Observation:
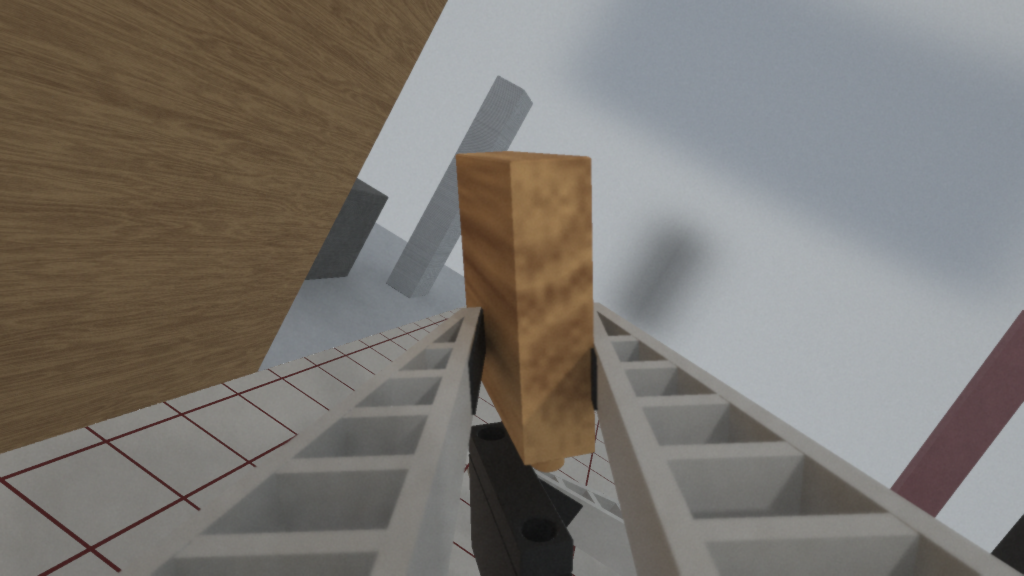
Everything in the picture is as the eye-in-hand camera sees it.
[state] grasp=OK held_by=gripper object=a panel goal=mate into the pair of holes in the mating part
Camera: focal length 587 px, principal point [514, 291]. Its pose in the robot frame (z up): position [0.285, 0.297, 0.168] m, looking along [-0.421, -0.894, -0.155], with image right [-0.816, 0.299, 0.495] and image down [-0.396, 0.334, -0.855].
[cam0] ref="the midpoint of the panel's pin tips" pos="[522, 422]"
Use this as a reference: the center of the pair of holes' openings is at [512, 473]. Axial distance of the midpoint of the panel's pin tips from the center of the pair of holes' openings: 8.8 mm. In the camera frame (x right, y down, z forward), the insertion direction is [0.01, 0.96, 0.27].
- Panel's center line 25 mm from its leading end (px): [518, 329]
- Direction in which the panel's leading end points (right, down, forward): [0.05, 0.96, 0.26]
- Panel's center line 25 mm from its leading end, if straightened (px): [522, 329]
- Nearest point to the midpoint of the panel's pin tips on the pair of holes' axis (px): [512, 441]
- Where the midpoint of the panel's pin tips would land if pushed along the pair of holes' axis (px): [522, 452]

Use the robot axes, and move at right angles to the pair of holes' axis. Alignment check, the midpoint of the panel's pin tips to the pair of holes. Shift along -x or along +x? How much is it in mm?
5.0 mm +x

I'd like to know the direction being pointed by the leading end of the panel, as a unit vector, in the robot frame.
[-0.53, 0.10, -0.84]

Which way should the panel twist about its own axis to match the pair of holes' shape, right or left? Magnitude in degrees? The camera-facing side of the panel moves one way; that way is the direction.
1° right

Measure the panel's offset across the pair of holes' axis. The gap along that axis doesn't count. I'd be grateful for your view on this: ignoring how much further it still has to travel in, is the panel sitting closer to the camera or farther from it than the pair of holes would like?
farther

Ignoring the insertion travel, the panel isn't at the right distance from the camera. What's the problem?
It's too far from the camera.

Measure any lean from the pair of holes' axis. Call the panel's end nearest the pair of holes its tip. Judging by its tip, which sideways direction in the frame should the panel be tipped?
Left

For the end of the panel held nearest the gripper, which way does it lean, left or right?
left

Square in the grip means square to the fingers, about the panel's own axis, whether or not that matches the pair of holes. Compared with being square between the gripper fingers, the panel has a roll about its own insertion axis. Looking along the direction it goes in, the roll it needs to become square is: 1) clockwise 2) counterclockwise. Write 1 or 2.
1

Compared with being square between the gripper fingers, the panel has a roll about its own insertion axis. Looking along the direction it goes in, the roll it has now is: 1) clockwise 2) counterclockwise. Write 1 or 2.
2

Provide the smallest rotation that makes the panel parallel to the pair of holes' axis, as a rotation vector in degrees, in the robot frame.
[-1, -2, 0]
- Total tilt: 2°
